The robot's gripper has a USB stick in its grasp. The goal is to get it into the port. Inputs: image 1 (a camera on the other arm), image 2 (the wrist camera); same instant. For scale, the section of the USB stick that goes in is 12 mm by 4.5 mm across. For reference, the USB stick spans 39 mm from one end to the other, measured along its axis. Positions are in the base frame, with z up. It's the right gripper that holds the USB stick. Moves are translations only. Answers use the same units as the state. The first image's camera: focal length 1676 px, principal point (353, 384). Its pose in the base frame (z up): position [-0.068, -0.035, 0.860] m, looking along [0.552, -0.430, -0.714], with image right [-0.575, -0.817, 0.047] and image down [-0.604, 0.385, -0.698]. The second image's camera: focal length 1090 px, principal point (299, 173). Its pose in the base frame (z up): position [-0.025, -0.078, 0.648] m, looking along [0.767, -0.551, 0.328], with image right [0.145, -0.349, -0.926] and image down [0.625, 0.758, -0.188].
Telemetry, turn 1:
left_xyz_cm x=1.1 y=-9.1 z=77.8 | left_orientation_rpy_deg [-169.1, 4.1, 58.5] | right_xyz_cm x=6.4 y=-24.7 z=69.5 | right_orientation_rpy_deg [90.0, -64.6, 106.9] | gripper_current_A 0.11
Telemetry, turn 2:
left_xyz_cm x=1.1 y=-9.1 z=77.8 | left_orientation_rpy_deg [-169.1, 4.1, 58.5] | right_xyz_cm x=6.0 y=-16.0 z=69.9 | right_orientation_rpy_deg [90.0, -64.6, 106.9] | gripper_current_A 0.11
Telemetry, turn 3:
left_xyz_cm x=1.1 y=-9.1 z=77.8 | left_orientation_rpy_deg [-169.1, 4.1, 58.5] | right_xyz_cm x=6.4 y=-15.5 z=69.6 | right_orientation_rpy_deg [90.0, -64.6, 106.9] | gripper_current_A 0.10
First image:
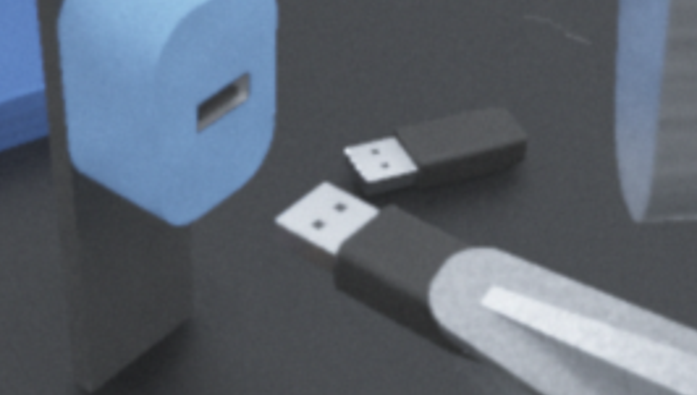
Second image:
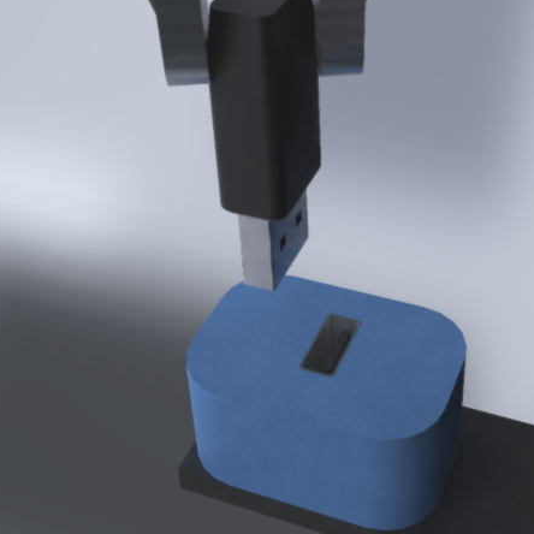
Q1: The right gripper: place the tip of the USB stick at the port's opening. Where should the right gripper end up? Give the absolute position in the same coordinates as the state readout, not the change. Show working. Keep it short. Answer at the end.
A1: Now at x=6.4 y=-15.5 z=69.6
Move by x=3.1 y=-0.6 z=-0.1
x: 6.4 + 3.1 = 9.5
y: -15.5 - 0.6 = -16.1
z: 69.6 - 0.1 = 69.5
Final answer: x=9.5 y=-16.1 z=69.5
